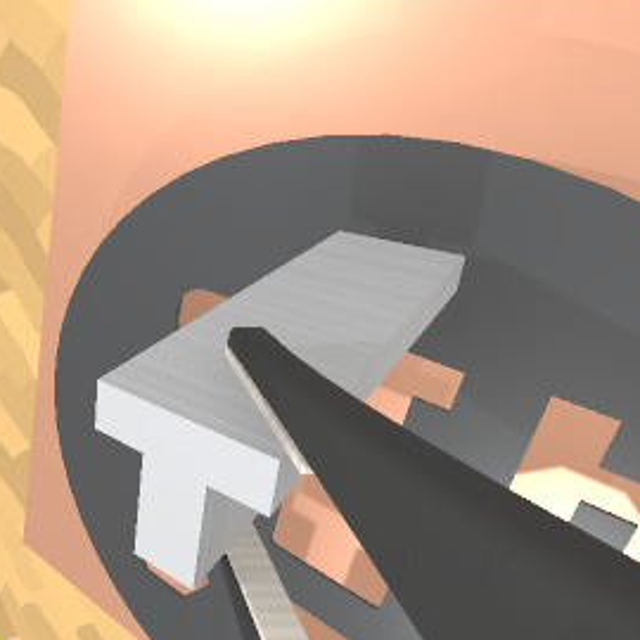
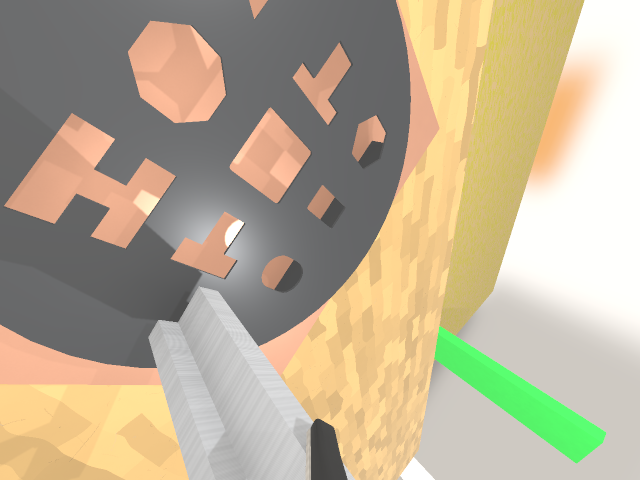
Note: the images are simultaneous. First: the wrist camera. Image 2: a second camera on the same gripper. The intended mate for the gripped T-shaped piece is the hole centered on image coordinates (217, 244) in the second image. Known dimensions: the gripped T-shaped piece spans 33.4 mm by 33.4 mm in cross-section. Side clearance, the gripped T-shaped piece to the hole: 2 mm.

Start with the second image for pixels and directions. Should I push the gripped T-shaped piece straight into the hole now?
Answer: No. Swing the gripped T-shaped piece's tail end 2° away from the camera, pivoting on its tip. Roll it 4° clockwise, as seen from its tail end. Shift the gripped T-shaped piece 32.4 mm right and 23.3 mm towards the camera. Then guide it straight in.
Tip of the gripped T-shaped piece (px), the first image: [387, 294]
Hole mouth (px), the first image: [381, 397]
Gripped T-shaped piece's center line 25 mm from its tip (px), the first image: [359, 320]
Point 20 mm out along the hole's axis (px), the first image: [360, 420]
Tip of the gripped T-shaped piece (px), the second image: [193, 314]
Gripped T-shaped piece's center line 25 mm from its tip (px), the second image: [208, 342]
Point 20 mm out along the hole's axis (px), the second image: [231, 258]
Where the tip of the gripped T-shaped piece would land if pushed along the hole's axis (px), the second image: [187, 302]
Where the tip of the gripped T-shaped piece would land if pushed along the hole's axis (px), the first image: [400, 284]
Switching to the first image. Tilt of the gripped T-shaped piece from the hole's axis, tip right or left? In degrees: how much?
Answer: 2° left
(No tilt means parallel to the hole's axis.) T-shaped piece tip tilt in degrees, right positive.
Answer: -2
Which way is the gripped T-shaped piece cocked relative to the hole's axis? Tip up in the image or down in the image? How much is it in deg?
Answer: 1° up
